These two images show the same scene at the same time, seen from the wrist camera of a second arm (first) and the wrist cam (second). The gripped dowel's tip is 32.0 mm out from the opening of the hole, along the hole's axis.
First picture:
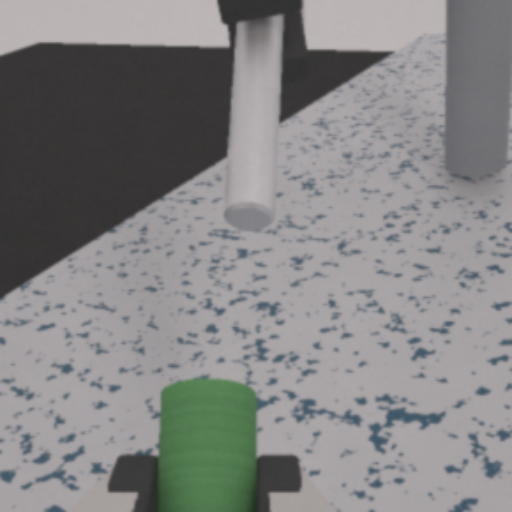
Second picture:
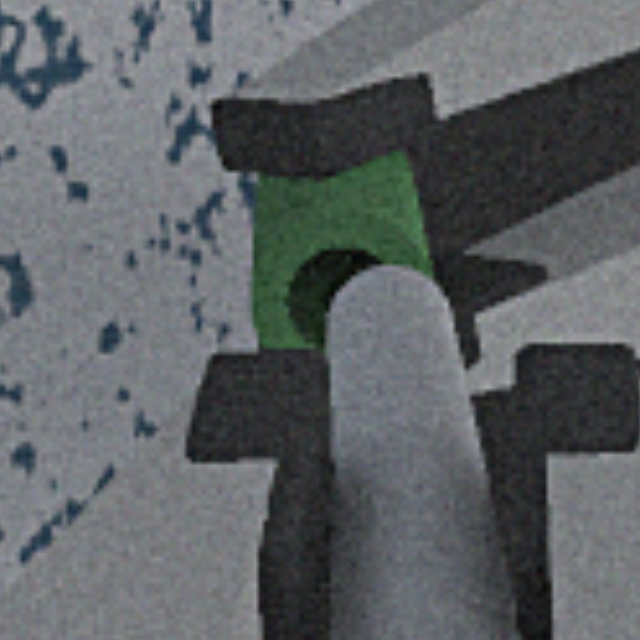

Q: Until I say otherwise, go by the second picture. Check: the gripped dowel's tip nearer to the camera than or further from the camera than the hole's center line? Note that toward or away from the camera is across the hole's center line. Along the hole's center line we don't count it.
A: Nearer

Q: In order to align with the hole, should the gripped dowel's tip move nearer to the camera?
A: No

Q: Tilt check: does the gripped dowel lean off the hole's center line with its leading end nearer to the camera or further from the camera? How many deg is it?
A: 3 degrees further

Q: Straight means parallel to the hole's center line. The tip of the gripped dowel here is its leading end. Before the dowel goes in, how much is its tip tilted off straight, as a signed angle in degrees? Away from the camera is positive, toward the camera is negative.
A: +3°

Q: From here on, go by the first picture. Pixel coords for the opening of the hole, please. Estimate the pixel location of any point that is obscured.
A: [208, 395]

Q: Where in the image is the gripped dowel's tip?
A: [249, 219]

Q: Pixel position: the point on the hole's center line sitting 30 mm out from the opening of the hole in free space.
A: [211, 241]

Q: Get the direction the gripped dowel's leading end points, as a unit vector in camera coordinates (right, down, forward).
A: [-0.05, 0.92, -0.38]

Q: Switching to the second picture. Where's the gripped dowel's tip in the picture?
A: [389, 325]

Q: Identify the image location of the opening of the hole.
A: [343, 300]

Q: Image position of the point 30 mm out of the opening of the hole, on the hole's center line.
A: [351, 415]

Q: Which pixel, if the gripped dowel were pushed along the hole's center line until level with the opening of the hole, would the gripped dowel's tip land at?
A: [375, 215]

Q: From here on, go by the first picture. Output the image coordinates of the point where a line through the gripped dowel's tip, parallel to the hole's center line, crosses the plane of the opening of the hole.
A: [249, 386]

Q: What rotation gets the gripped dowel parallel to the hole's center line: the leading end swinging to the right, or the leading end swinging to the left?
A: Right

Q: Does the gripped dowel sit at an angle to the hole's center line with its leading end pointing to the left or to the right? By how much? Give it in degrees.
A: 3 degrees left
